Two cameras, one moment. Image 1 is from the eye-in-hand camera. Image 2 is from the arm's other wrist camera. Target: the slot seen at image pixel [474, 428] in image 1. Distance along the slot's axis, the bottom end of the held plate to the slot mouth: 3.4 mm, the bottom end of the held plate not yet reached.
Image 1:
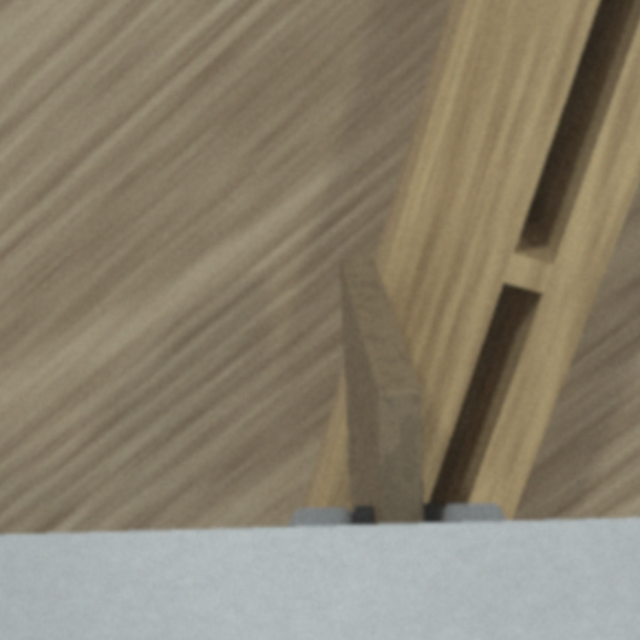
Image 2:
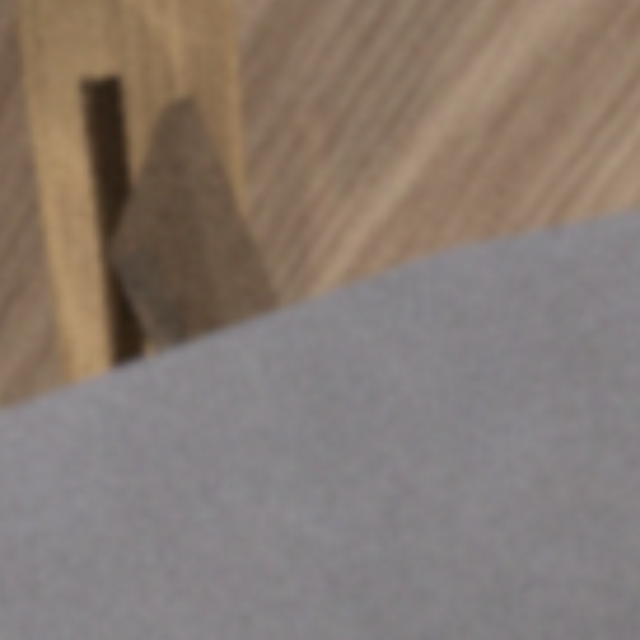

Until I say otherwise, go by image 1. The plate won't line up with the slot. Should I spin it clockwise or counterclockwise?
Spin it 18° clockwise.
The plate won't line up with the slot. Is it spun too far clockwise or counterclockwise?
It's spun 18° too far counterclockwise.
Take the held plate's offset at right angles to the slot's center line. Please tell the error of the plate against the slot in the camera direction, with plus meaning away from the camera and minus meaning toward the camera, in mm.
-4.9 mm
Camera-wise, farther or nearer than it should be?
Nearer
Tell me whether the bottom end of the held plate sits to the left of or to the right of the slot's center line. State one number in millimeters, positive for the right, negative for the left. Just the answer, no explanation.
-12.0
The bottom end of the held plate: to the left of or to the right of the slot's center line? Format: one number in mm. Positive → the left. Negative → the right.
12.0
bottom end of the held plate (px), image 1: (362, 405)
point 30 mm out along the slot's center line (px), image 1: (492, 566)
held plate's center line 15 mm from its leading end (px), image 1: (377, 465)
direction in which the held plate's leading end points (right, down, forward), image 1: [-0.11, -0.46, 0.88]
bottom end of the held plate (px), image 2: (236, 239)
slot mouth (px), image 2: (115, 230)
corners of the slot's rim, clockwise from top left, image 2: (78, 78), (121, 75), (149, 368), (111, 371)
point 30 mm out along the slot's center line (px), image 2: (99, 350)
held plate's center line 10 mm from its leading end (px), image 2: (229, 280)
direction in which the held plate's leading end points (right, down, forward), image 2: [0.11, -0.49, 0.86]
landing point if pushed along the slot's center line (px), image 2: (235, 228)
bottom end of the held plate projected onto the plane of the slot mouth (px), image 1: (362, 392)
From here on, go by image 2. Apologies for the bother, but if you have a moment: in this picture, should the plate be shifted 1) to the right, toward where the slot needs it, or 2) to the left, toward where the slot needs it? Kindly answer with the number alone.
2
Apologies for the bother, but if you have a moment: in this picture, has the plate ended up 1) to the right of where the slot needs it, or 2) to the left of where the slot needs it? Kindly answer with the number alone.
1
